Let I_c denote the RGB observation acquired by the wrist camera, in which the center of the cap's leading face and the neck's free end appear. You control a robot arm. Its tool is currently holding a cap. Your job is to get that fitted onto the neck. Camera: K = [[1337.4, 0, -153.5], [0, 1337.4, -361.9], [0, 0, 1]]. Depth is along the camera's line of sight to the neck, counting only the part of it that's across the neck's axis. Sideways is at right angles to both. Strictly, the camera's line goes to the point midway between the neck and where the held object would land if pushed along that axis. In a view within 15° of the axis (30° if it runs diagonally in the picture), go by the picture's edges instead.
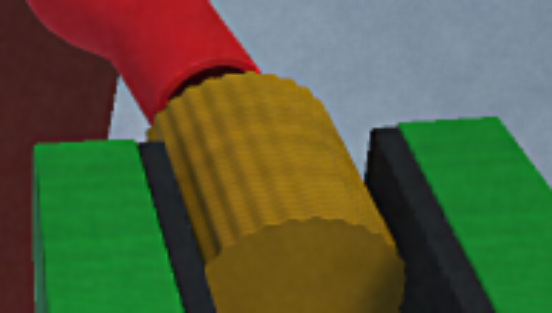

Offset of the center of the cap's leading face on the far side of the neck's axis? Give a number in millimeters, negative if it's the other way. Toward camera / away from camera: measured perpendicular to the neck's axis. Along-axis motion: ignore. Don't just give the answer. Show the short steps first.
Leading end at (236, 147), neck at (210, 106)
Gap along the axis ≈ 5.3 mm
Pushed straight on, it lands at (210, 108)
Its miss has a component of 1.4 px away from the camera
Scale that way ≈ 7.53 px/mm
Offset = 1.4 / 7.53 = 0.2 mm
Answer: 0.2
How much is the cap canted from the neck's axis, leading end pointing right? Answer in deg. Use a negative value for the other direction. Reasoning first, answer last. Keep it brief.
Leading end at (236, 147)
10 mm back along its center line: (272, 235)
If it were straight, that would be at (292, 231)
The difference has a component of 18.8 px left
At about 11.78 px/mm, that's 18.8 / 11.78 = 1.6 mm
Its tail end leans asin(1.6 / 10) = 9° that way, so its leading end points right
Answer: 9
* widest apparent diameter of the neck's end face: 123 px
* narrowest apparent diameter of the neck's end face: 88 px
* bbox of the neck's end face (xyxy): [153, 56, 266, 155]
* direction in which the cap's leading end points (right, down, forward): [-0.04, -0.40, 0.92]
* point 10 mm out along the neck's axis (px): (261, 184)
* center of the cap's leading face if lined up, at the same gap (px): (236, 146)
